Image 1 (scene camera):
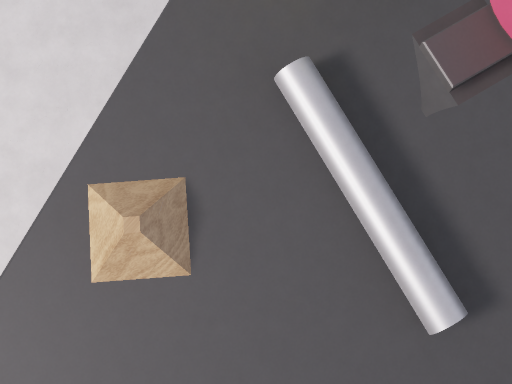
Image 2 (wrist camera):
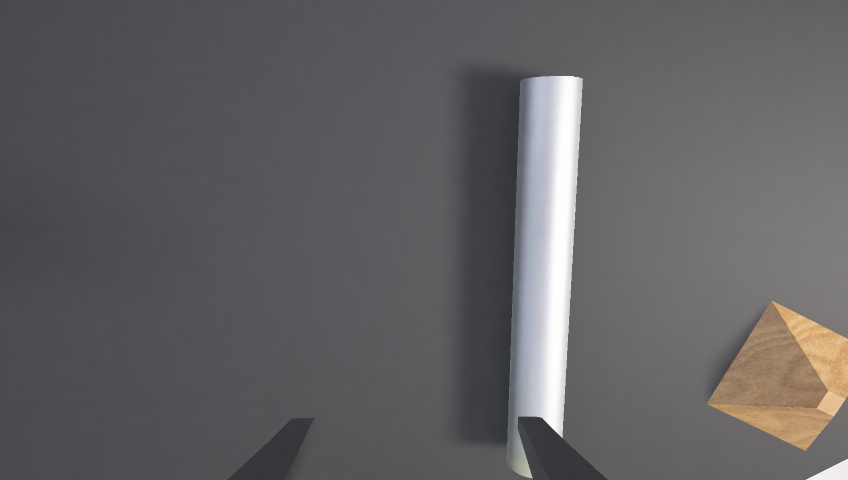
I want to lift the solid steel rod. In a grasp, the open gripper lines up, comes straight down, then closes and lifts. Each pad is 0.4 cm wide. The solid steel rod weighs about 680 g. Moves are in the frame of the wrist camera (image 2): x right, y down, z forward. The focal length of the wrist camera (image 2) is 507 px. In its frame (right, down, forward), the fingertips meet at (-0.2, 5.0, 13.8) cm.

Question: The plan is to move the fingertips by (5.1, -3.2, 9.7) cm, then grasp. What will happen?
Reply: It's held firmly, and lifts cleanly.

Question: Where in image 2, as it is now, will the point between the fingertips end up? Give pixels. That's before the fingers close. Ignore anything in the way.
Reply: (530, 278)

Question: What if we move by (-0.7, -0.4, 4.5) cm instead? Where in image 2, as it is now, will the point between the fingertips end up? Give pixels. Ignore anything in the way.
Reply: (399, 367)

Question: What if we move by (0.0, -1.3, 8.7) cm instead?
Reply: (419, 322)
